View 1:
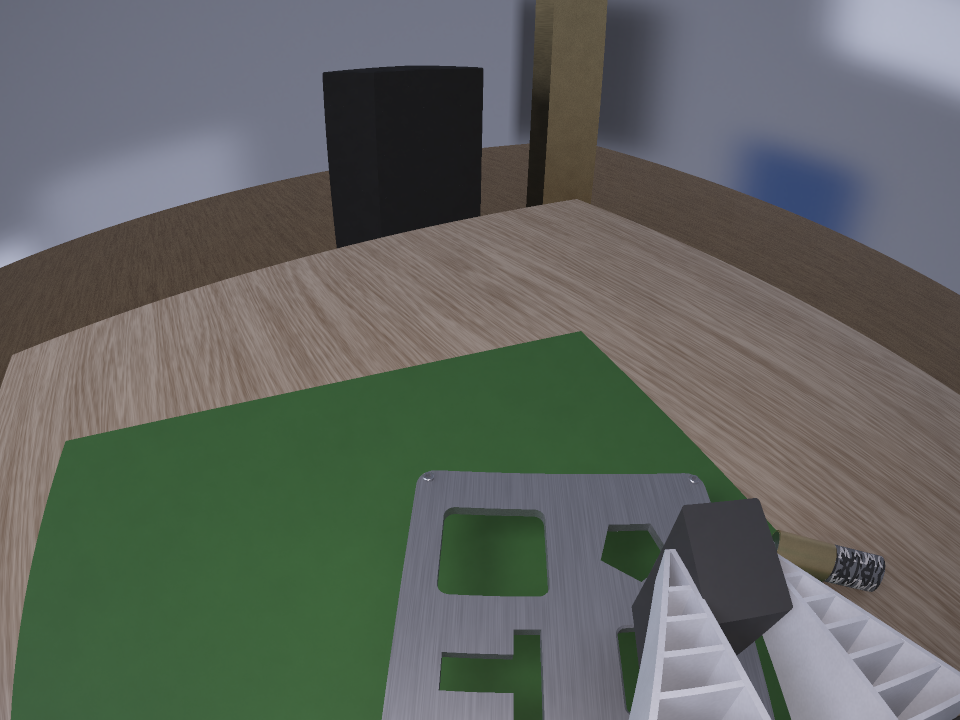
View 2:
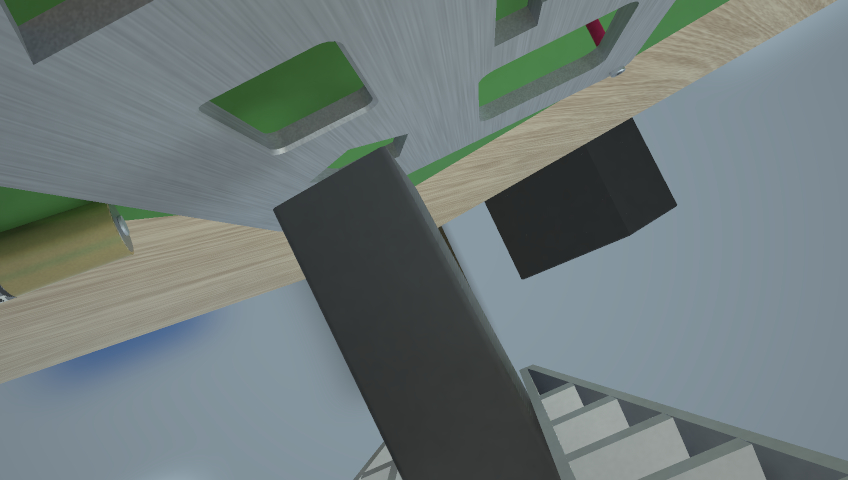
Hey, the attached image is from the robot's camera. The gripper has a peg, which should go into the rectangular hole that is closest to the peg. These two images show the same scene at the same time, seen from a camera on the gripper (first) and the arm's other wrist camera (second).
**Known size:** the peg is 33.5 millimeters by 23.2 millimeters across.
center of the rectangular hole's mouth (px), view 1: (656, 666)
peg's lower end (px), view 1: (667, 642)
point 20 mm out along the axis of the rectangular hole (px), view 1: (672, 647)
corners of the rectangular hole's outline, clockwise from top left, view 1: (617, 627), (680, 622), (696, 705), (628, 714)
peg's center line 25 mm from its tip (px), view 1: (688, 618)
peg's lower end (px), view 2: (353, 197)
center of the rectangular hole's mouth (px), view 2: (299, 108)
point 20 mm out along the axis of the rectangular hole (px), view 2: (339, 194)
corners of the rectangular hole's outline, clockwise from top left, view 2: (193, 111), (333, 39), (377, 105), (276, 155)
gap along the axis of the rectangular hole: 21.7 mm
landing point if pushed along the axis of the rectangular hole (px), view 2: (311, 104)
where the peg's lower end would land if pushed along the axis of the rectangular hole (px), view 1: (650, 664)

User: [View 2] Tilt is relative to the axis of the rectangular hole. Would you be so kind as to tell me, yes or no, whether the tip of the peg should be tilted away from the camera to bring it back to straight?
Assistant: No

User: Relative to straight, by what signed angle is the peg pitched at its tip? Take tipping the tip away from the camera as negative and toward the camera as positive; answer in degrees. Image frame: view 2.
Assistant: -6°

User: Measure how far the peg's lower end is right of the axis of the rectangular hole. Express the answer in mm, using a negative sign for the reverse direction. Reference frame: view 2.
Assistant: 2.5

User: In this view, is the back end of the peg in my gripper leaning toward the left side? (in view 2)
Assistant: No

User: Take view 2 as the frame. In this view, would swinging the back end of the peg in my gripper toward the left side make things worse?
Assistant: No

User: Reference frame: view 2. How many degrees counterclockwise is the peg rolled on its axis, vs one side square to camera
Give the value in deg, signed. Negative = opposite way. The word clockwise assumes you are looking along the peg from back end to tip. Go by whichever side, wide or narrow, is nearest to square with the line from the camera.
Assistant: 9
